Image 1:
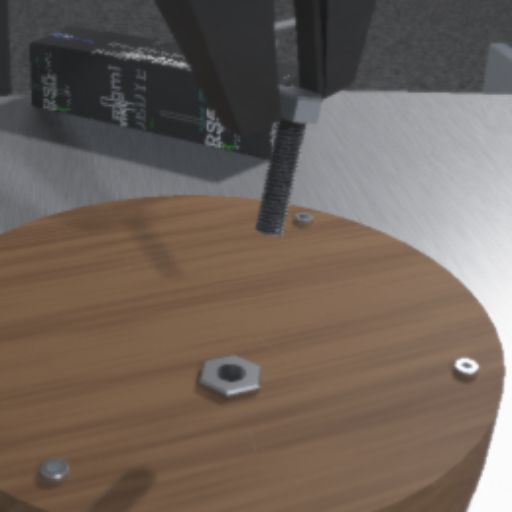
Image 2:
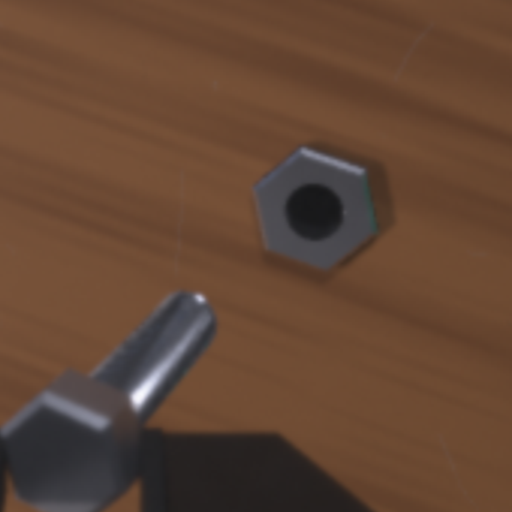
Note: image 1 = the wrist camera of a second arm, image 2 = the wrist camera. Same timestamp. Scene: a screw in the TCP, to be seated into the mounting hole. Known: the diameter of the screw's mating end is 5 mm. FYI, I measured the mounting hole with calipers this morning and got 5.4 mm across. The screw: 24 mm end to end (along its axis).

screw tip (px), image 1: (269, 231)
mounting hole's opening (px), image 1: (231, 372)
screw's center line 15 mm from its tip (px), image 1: (286, 146)
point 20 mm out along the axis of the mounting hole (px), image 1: (235, 274)
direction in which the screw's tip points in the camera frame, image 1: [-0.19, 0.90, 0.38]
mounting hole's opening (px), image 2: (314, 212)
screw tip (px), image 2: (188, 320)
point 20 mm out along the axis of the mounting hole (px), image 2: (300, 289)
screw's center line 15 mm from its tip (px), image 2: (115, 401)
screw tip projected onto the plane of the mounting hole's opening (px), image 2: (225, 219)
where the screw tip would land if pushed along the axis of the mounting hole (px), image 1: (260, 353)
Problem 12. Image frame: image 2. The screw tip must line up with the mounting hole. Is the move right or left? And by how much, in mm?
8 mm right
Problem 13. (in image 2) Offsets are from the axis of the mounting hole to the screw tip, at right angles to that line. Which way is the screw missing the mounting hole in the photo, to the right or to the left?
It's missing it to the left.
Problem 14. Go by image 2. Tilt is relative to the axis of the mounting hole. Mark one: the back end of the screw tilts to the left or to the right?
left
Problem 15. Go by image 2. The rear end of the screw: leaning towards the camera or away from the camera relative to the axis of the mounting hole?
away
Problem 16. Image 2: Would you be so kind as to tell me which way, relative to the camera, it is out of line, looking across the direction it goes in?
Away from the camera
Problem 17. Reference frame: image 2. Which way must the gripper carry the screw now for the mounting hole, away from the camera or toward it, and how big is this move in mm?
Toward the camera, 3 mm.
